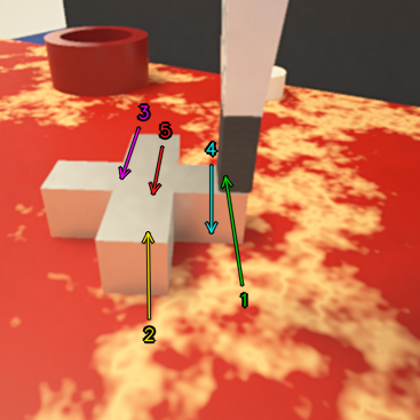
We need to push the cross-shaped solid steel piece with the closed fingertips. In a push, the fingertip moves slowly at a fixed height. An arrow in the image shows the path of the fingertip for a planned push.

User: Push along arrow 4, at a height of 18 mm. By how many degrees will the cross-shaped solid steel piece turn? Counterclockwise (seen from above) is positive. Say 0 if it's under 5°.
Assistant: -46
